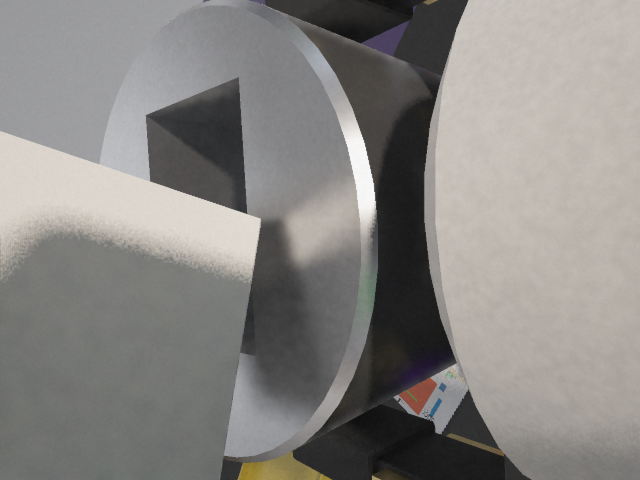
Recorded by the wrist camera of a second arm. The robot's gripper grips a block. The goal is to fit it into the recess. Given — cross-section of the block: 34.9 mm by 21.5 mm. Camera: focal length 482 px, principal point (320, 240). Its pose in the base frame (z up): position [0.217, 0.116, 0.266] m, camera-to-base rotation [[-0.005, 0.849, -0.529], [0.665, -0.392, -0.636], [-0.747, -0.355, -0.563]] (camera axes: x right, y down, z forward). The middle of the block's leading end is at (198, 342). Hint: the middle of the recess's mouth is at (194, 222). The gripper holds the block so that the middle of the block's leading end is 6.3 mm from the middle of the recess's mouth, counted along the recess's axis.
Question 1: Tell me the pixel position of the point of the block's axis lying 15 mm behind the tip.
(93, 333)
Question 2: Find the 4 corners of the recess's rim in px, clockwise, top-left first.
(145, 115), (238, 77), (256, 356), (160, 336)
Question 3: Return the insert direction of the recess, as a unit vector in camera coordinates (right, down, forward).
[0.67, -0.06, 0.74]
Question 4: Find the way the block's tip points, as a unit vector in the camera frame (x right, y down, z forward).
[0.67, 0.22, 0.71]
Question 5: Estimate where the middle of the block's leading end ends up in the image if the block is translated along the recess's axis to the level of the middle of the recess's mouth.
(233, 333)
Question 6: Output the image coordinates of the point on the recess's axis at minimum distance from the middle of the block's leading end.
(159, 223)
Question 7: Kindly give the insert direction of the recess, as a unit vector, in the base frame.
[-0.44, 0.00, -0.90]
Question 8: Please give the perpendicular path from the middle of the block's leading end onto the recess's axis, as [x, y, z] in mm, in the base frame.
[-17.3, -1.5, 8.6]
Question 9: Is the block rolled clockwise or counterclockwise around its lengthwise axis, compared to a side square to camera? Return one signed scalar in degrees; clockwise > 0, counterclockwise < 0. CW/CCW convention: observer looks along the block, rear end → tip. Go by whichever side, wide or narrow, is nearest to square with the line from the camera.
4
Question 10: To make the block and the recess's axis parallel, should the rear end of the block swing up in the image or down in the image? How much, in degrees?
16° down
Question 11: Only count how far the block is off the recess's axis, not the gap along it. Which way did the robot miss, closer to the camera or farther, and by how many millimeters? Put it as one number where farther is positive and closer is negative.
-6.6 mm
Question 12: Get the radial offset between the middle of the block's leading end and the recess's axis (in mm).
19.4
